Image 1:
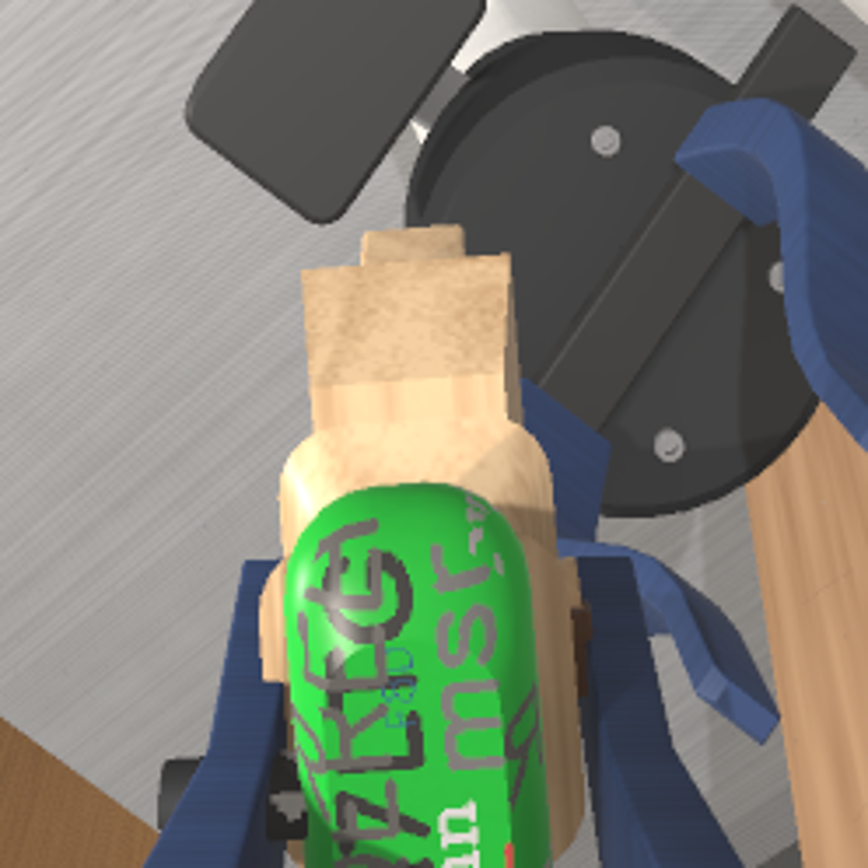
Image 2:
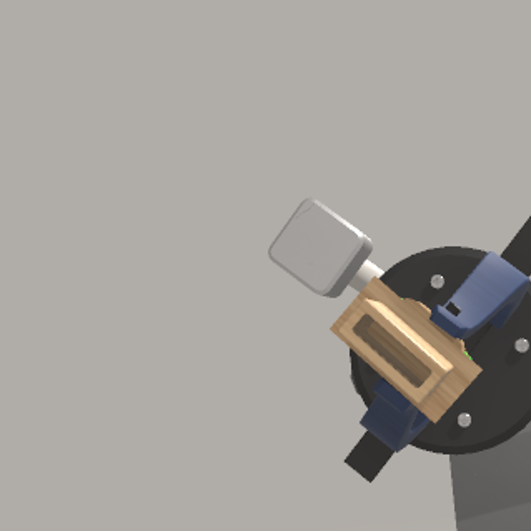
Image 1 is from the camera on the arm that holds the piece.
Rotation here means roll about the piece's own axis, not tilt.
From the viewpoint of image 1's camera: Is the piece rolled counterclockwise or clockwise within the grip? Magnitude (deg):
counterclockwise, 4°
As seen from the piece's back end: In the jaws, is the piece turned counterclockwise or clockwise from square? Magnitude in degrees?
counterclockwise, 4°
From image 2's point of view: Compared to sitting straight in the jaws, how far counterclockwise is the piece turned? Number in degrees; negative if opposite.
-4
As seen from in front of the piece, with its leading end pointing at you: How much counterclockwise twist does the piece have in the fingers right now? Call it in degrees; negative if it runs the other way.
-4
